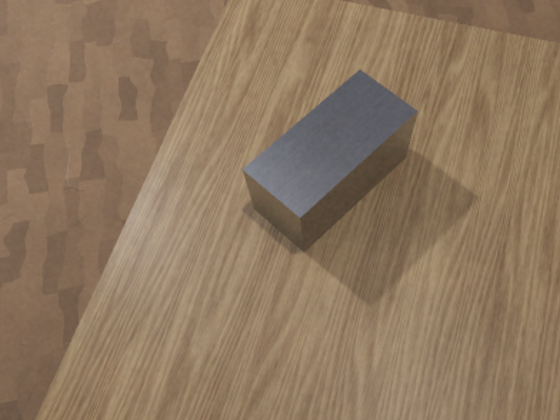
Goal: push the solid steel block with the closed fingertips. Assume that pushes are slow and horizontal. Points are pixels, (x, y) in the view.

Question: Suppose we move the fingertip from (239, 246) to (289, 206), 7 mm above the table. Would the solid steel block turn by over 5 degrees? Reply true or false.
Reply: false
